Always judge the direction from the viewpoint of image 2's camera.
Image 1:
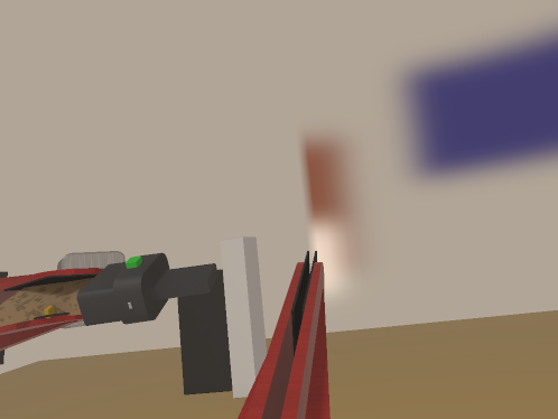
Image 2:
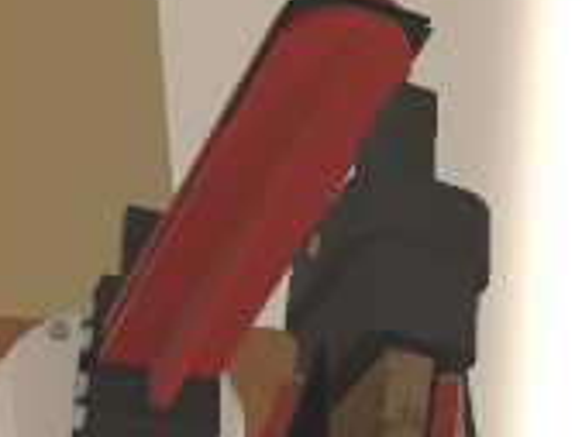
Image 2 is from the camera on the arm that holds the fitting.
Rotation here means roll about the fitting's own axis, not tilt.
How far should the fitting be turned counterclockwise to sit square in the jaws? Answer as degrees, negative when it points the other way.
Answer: 28.8
